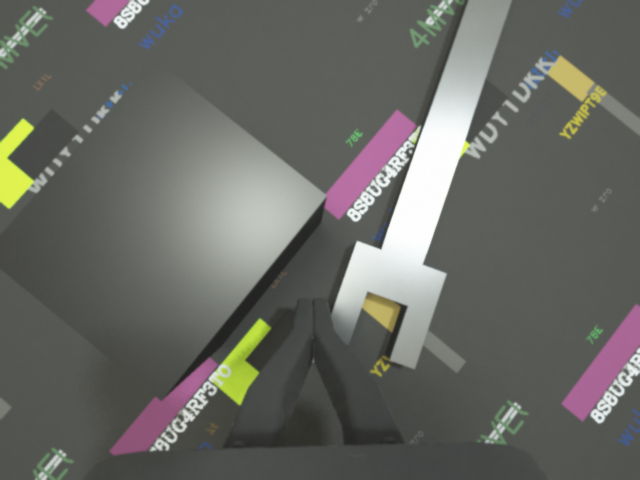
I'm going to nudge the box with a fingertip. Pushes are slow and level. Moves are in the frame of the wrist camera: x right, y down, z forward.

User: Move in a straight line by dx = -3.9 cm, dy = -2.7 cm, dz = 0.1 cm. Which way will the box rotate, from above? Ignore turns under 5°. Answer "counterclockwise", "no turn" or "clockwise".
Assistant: no turn

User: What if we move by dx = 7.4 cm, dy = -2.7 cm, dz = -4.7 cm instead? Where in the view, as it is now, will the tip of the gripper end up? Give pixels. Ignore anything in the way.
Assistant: [514, 265]
